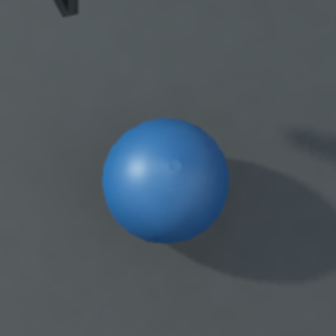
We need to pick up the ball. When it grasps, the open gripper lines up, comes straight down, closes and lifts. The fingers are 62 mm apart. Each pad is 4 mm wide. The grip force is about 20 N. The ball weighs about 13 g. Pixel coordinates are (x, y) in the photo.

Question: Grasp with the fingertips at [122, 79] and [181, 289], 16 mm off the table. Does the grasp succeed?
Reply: Yes.
